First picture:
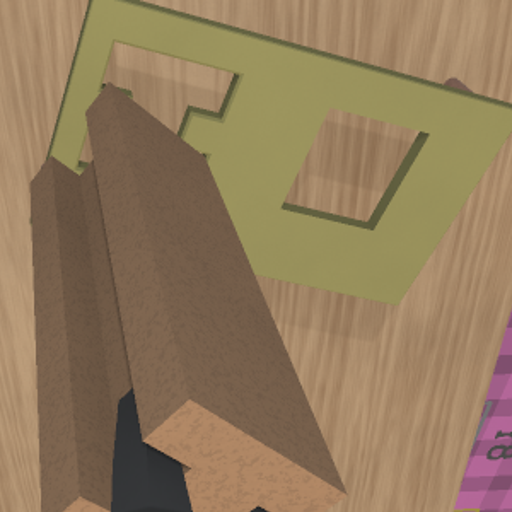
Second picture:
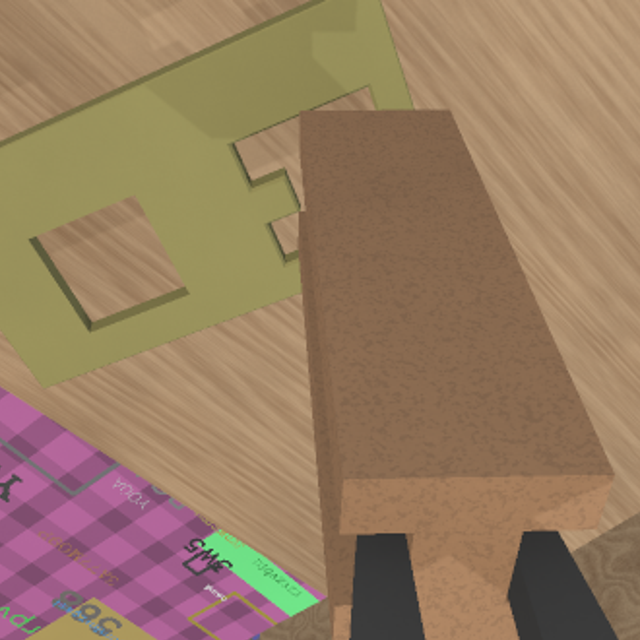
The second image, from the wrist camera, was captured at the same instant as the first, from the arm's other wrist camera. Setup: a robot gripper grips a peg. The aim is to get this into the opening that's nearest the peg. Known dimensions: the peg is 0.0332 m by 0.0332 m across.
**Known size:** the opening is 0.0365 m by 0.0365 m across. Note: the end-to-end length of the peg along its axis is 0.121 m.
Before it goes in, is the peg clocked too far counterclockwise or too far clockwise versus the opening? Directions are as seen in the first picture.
clockwise
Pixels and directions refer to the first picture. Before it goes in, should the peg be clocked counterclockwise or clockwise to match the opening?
counterclockwise
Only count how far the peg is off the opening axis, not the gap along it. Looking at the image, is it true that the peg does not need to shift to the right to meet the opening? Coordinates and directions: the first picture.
No
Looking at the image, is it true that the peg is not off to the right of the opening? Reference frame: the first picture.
Yes
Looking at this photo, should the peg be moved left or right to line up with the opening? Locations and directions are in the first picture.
It should be moved right.
